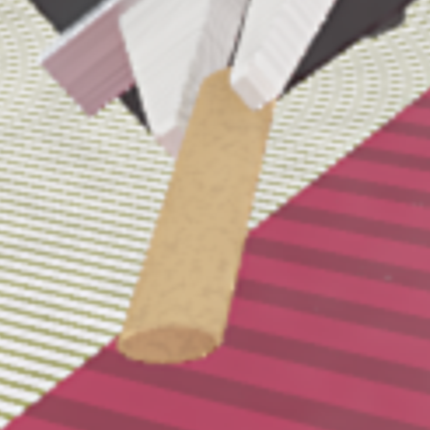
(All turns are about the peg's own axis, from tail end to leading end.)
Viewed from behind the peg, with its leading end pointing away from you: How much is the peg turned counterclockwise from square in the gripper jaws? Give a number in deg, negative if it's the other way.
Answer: 30
